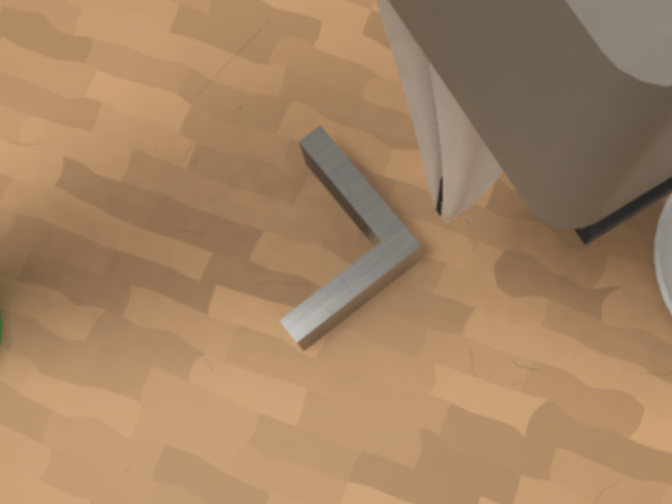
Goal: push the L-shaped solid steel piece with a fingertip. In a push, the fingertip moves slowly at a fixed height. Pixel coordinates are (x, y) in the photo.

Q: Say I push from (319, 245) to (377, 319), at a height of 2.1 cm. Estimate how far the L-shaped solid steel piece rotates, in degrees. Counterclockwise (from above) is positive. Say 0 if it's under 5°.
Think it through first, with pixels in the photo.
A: In the photo, it goes mostly down.
The center of mass is at (352, 243).
The push's line passes left of the center of mass.
Pushing down, left of the center of mass, turns it counterclockwise.
Answer: 19
